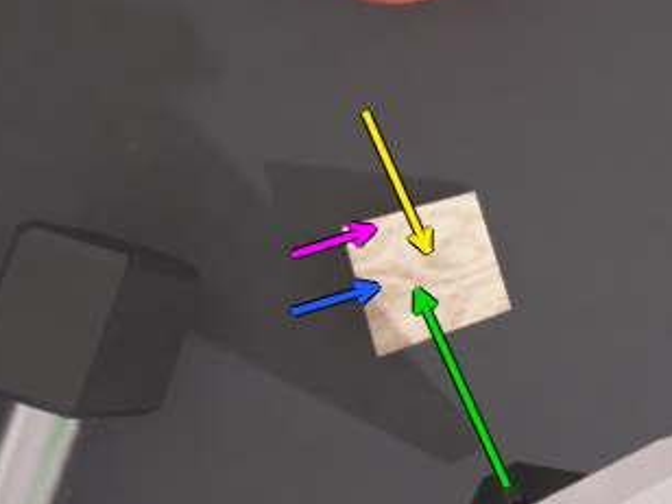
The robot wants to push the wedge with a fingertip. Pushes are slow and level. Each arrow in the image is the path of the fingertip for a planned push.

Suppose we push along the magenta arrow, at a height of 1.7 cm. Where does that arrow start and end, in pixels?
From (294, 254) to (371, 229)

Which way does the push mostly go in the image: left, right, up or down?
right

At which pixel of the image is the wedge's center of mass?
(411, 274)

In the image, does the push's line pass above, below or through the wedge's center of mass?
Above it

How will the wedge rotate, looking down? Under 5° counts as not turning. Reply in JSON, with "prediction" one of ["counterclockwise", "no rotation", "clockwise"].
{"prediction": "clockwise"}
